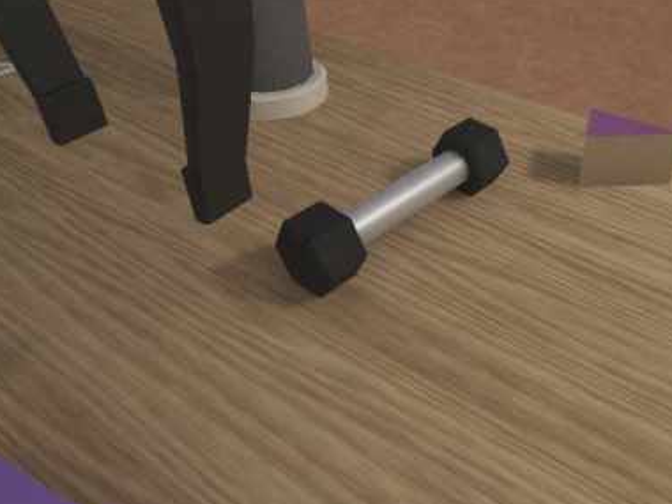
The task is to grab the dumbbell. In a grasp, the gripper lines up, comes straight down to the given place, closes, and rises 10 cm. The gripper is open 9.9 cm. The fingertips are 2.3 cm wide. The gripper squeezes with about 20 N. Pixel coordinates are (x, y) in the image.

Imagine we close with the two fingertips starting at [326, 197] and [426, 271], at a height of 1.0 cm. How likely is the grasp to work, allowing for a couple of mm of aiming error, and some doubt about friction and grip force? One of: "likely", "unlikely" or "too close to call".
likely
